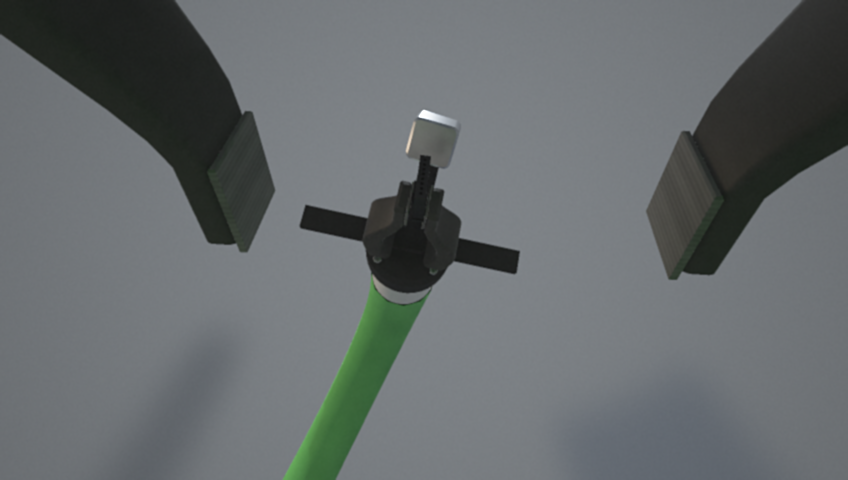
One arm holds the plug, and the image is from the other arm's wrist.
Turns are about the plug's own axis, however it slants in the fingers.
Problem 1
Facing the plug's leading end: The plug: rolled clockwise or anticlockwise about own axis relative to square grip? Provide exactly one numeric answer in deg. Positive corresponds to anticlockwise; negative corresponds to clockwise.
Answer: +4

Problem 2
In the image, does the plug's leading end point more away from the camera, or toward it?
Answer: Toward

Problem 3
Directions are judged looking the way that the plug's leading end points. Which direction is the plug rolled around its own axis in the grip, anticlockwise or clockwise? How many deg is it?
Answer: Clockwise, 4°
